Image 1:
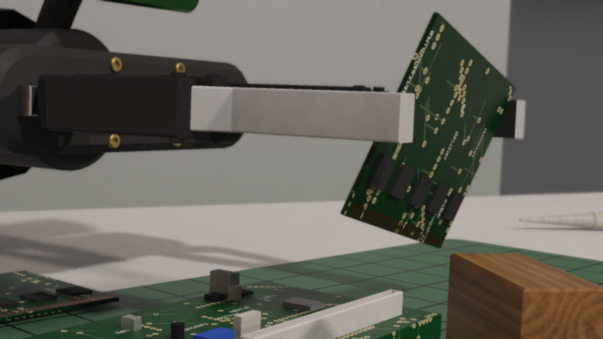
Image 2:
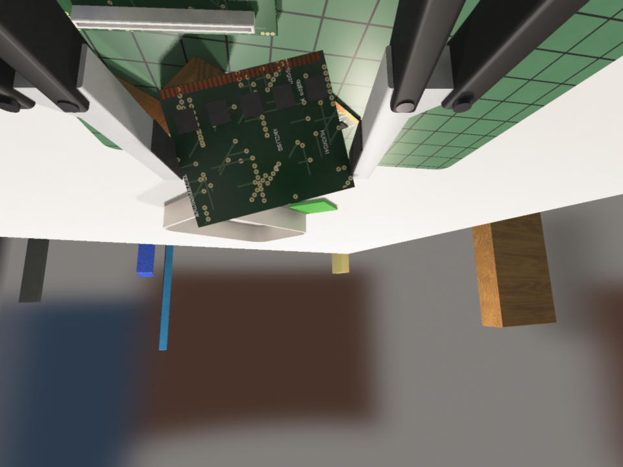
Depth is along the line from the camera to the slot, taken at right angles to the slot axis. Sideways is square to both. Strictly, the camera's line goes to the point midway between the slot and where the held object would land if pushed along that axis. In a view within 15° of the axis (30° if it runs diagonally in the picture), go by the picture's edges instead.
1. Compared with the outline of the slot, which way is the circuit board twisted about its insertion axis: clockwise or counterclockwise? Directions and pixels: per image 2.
It's twisted counterclockwise.

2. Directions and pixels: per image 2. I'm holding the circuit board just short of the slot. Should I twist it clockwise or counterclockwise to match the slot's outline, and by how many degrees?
Clockwise, 2 degrees.

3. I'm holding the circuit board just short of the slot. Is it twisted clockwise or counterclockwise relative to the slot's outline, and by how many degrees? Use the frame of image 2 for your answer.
Counterclockwise, 2 degrees.

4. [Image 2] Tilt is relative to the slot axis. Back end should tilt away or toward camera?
toward

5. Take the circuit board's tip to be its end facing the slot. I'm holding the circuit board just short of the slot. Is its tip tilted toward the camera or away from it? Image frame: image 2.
Toward the camera.

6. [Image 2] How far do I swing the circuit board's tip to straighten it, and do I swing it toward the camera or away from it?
12°, away from the camera

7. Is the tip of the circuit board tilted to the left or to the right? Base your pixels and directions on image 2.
The tip is tilted to the left.

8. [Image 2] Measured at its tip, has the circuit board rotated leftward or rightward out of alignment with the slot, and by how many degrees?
Leftward, 19°

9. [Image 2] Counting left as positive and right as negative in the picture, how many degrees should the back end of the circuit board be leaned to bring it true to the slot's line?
19°

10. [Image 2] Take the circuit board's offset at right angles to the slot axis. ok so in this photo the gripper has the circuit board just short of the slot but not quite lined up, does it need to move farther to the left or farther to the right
farther to the left

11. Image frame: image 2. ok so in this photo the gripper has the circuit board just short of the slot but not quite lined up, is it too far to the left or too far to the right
too far to the right

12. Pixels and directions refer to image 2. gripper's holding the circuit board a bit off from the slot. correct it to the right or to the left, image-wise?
to the left
